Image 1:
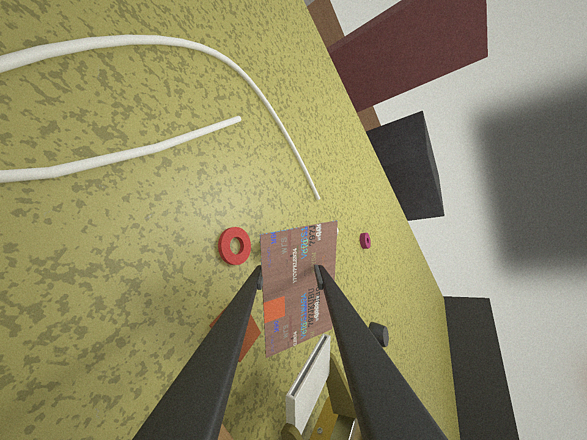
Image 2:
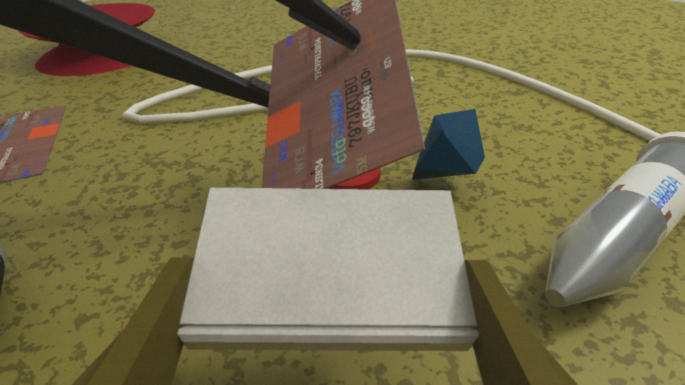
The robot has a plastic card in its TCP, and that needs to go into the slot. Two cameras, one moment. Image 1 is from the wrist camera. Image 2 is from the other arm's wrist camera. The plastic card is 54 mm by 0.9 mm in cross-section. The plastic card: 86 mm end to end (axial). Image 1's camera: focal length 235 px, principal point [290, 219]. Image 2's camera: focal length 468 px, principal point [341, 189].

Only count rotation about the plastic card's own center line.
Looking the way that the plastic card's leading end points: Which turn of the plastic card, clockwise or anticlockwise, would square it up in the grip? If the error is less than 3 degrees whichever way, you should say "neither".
clockwise
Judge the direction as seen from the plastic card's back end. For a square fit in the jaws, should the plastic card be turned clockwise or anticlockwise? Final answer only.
clockwise
